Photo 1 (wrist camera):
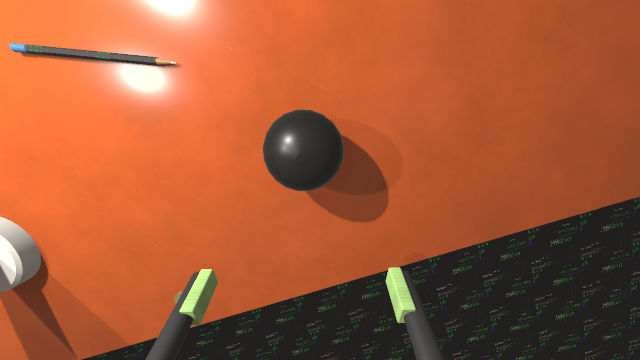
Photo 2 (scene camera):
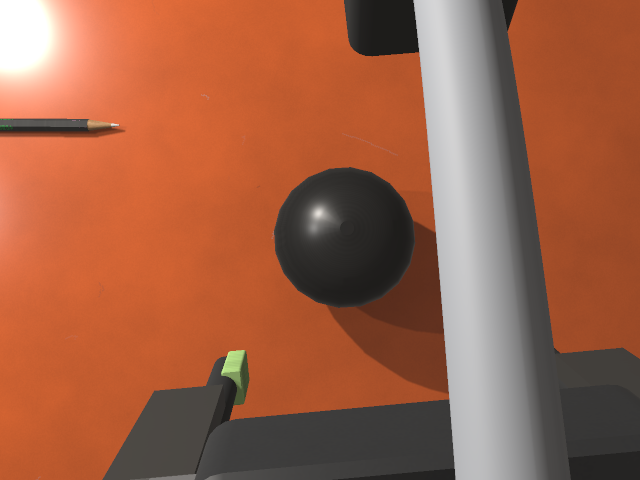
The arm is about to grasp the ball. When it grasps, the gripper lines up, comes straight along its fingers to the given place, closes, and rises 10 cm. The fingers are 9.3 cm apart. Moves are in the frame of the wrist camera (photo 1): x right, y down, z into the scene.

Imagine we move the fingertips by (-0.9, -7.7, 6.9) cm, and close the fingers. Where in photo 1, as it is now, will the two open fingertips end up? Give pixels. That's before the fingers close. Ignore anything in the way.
(243, 150) and (352, 150)

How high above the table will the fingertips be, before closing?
4.0 cm

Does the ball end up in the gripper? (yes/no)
yes

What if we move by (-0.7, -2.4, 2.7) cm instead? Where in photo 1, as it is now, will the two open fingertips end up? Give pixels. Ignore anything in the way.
(225, 222) and (364, 221)

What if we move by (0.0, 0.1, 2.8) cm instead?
(235, 259) and (374, 258)
